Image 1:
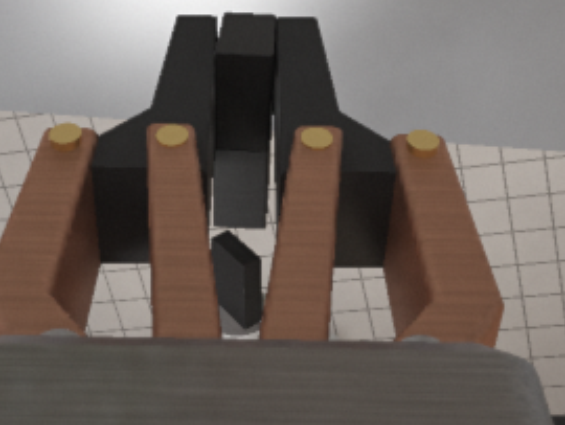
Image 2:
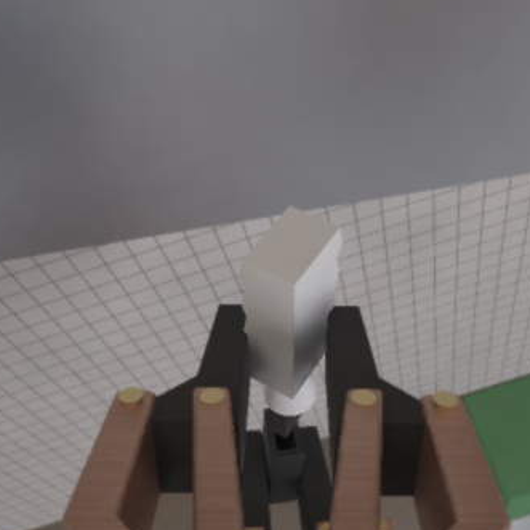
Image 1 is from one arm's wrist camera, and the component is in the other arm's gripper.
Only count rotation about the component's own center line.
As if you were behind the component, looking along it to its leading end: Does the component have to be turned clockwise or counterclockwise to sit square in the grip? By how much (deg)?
Counterclockwise, 31°
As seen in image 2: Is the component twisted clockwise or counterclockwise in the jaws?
Clockwise
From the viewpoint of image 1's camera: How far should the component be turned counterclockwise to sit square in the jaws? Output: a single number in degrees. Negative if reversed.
-31
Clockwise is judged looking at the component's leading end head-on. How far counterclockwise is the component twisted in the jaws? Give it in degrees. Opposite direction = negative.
31
